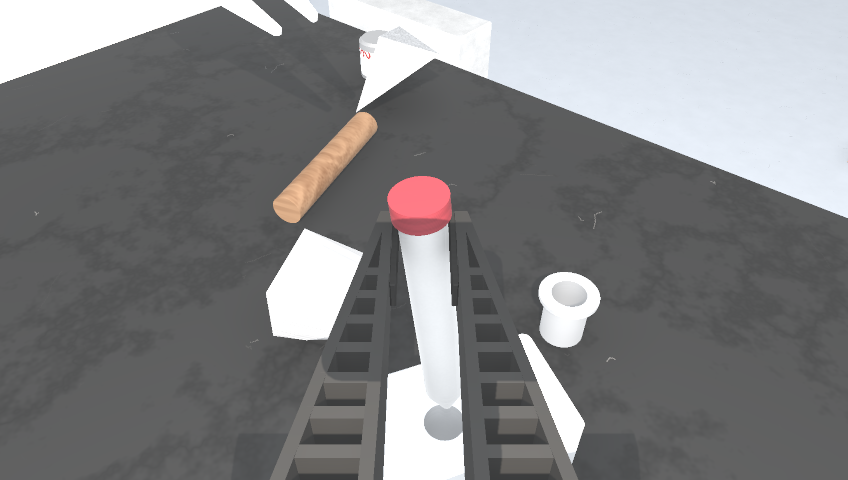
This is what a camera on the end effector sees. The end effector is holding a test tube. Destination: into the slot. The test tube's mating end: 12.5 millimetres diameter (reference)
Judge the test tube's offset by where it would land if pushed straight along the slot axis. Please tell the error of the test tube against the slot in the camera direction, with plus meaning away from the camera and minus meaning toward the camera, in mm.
+3 mm
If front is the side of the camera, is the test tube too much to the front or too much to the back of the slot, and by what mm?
Too much to the back, 3 mm.
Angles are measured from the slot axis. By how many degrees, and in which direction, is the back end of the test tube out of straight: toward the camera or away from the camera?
2°, toward the camera
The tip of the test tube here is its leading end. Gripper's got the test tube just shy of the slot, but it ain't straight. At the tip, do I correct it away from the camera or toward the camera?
Toward
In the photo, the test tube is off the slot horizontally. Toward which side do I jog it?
The left side
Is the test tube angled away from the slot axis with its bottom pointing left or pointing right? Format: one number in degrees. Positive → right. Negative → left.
+5
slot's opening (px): x=444, y=422
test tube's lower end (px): x=446, y=404
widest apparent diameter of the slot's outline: 41 px
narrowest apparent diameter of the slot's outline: 36 px
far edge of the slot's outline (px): x=445, y=404
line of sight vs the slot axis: 31°
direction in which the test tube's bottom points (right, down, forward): [0.10, 0.72, 0.69]
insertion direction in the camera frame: [0.00, 0.74, 0.67]
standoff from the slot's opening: 6 mm
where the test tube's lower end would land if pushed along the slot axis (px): x=446, y=415
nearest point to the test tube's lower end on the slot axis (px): x=444, y=411
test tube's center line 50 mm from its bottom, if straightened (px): x=451, y=307
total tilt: 6°
